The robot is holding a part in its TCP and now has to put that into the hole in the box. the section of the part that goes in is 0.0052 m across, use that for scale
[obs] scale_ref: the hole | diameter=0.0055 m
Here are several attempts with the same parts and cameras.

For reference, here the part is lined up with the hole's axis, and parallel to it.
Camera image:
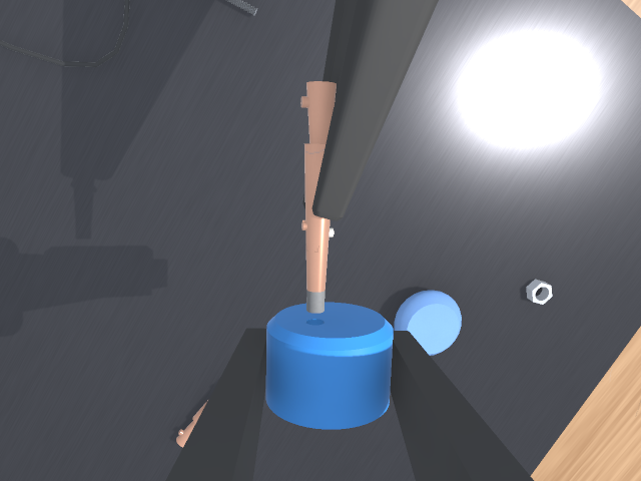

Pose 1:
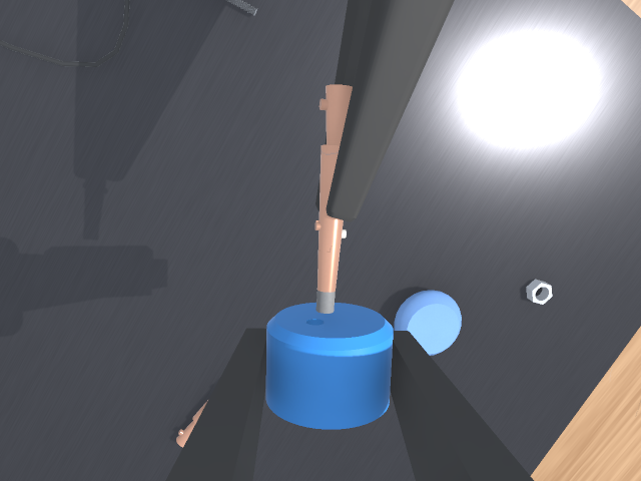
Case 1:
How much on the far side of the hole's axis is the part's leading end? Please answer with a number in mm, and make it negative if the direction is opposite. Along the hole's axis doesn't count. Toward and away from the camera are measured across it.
0.7
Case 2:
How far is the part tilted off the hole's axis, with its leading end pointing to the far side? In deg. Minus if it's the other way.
-3

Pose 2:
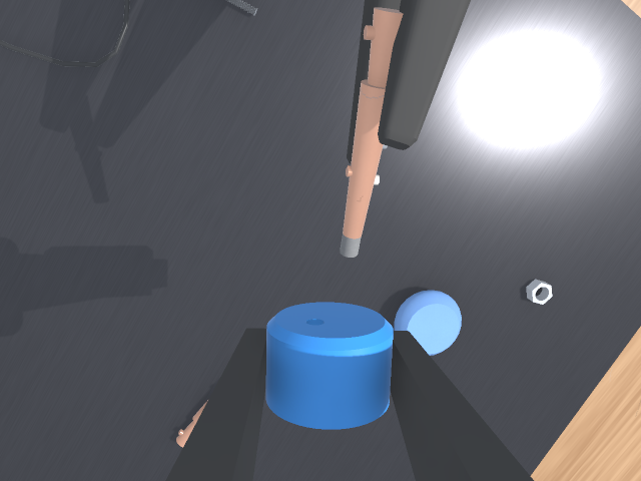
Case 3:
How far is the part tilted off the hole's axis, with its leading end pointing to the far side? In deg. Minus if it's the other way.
21

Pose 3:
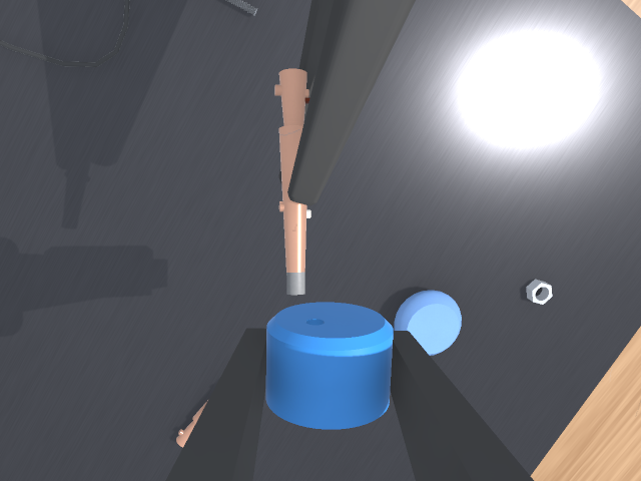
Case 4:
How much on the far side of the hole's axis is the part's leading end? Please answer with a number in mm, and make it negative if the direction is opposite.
-1.2
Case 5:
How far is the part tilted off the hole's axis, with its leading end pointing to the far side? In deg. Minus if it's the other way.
-11

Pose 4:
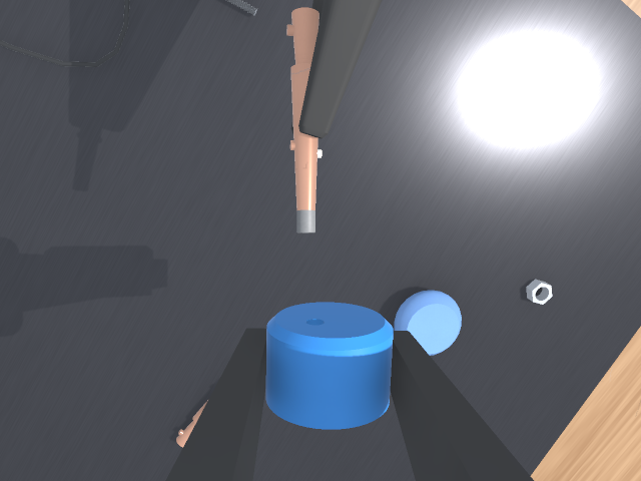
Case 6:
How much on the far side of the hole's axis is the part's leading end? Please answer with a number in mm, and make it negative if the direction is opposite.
1.3
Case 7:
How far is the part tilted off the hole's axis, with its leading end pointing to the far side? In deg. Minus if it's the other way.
-12
